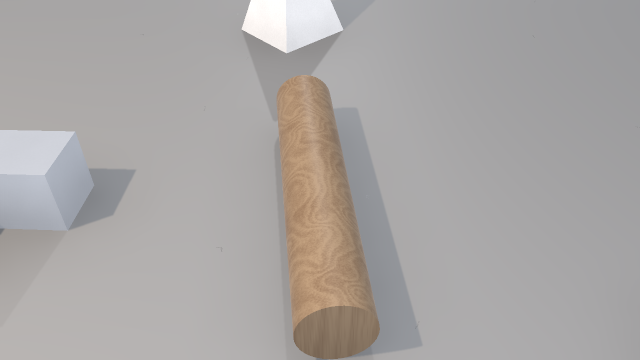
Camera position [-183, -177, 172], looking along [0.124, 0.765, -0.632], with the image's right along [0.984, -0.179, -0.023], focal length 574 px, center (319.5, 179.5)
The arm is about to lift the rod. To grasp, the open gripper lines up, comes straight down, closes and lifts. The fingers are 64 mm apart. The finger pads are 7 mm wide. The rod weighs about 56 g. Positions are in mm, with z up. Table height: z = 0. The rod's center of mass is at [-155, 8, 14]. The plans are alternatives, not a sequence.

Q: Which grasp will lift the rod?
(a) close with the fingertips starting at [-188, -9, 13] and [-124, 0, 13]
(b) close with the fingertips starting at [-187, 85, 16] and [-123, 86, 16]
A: (a)

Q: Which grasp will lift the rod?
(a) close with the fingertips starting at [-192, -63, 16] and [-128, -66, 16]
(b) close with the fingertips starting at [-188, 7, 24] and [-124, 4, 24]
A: (a)

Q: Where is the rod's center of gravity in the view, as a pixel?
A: [316, 189]

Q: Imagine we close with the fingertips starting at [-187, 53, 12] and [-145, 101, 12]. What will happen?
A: A finger catches its edge, and pushes it aside.

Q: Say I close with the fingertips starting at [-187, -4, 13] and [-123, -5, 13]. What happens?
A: It's held firmly, and lifts cleanly.

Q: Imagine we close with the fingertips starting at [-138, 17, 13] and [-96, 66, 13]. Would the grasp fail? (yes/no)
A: yes

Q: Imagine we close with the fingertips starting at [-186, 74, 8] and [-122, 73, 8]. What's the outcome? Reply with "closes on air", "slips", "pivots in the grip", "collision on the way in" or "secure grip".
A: secure grip

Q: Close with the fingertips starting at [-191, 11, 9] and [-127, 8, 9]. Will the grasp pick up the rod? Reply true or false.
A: true

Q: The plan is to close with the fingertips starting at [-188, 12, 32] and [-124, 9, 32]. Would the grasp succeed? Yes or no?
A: No

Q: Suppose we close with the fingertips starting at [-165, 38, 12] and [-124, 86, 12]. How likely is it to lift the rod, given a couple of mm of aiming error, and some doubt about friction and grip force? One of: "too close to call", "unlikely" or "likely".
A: unlikely

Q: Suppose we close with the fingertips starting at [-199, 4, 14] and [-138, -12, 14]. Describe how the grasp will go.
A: It's held firmly, and lifts cleanly.
